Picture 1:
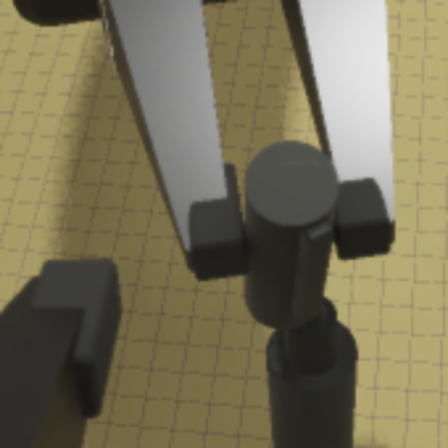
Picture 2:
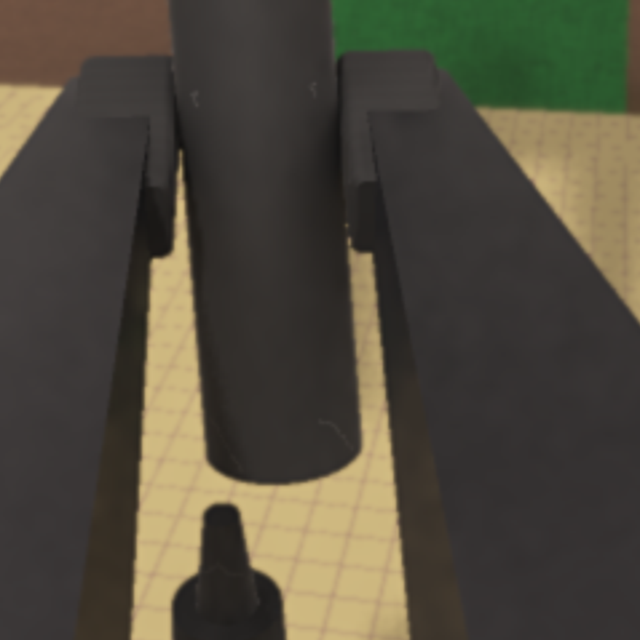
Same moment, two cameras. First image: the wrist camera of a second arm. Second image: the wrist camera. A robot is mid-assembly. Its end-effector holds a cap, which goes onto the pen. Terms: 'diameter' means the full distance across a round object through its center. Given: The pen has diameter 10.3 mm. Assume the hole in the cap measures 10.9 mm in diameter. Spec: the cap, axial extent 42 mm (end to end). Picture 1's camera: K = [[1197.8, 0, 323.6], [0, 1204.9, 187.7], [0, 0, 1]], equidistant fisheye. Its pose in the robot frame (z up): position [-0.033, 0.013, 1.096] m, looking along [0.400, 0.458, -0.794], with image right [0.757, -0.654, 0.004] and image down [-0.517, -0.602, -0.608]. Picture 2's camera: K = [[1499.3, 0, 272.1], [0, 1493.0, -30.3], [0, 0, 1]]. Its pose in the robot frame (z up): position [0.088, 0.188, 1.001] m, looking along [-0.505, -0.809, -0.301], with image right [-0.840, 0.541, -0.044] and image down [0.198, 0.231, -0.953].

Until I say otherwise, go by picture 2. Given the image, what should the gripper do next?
Swing the cap's rear end 12° toward the viewer, pivoting on its bottom. Move the cap 5 mm to the left and 3 mm toward the viewer. Then slide it straight on.
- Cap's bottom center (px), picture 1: (282, 294)
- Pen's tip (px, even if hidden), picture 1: (311, 288)
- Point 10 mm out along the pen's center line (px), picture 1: (310, 255)
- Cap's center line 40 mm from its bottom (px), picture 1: (291, 188)
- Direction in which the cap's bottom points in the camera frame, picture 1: [-0.06, 0.44, 0.90]
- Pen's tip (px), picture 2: (221, 514)
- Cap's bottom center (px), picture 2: (284, 451)
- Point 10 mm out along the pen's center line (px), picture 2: (214, 407)
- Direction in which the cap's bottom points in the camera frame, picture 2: [0.07, 0.99, 0.10]
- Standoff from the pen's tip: 4 mm
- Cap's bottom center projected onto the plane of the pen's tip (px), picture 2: (286, 489)
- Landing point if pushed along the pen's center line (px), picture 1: (282, 305)
